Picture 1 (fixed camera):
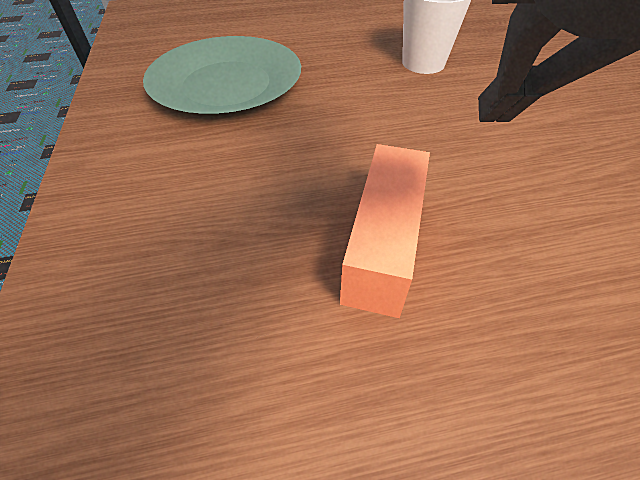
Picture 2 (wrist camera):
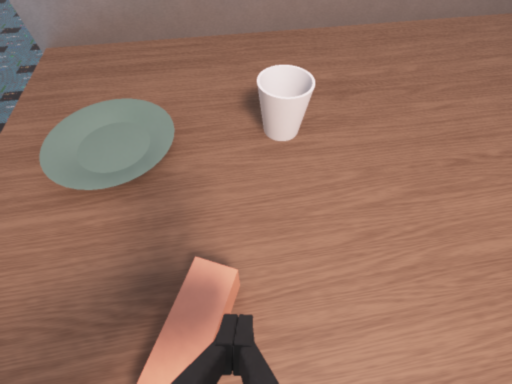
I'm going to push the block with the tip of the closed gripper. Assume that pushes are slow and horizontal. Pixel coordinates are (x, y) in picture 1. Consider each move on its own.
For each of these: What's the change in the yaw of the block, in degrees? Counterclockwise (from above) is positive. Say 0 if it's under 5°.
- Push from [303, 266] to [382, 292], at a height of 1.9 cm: 26
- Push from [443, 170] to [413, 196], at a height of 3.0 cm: 11
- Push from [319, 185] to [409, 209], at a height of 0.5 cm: -53
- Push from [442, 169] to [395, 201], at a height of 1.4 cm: 20
